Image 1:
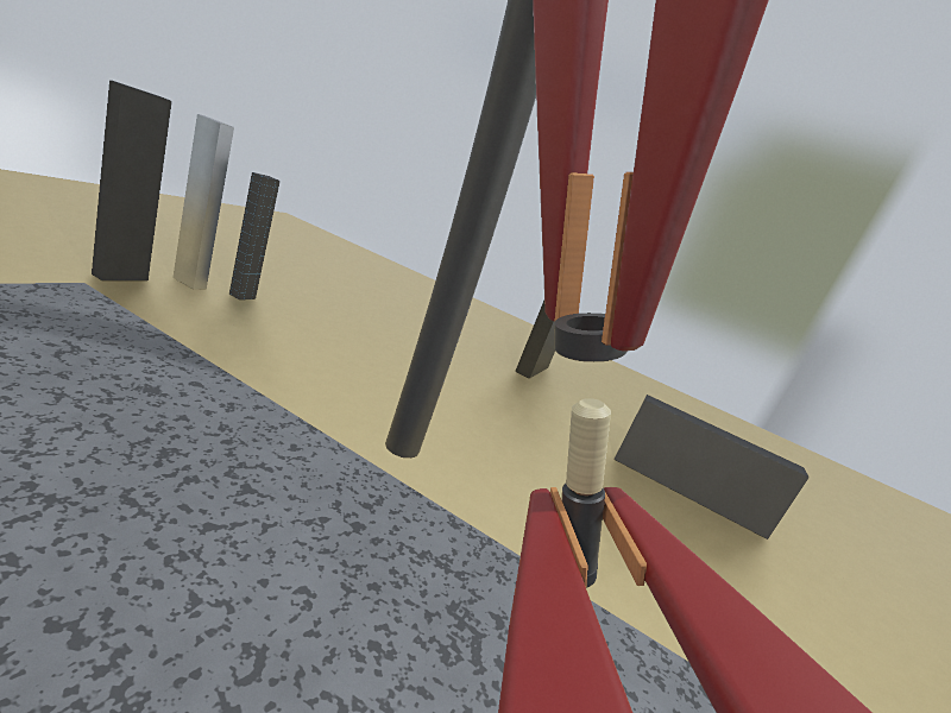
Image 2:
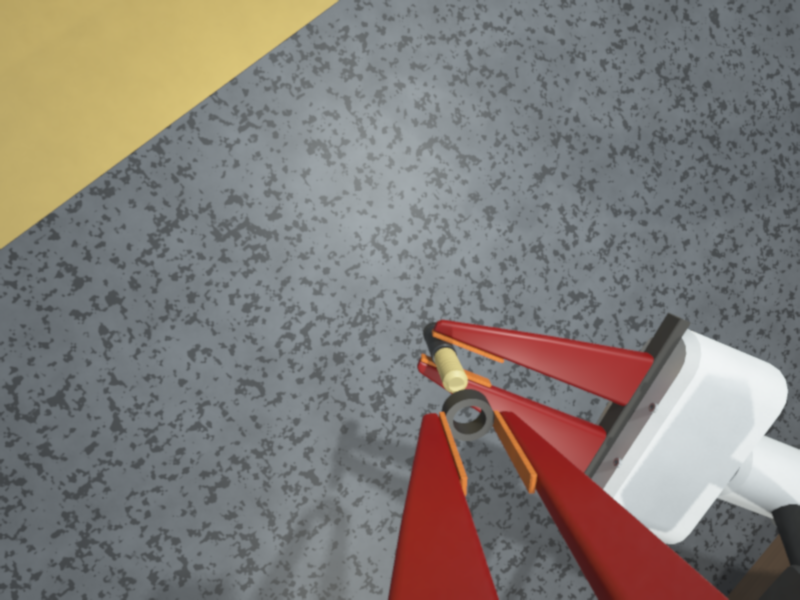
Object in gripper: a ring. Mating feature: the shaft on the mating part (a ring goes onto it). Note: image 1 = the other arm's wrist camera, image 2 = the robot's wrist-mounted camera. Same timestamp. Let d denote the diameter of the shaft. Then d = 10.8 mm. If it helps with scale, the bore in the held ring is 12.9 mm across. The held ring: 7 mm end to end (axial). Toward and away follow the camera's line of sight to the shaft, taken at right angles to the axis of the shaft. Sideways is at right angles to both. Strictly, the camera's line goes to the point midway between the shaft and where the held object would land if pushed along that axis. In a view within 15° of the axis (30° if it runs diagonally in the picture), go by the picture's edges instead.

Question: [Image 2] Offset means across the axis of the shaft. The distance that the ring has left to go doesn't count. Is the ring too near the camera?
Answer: No
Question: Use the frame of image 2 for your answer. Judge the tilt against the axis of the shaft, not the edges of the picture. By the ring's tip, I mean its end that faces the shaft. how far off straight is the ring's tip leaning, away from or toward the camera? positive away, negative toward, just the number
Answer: -3°
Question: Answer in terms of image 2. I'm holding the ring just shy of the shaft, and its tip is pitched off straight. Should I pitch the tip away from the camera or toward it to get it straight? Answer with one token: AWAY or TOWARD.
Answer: AWAY
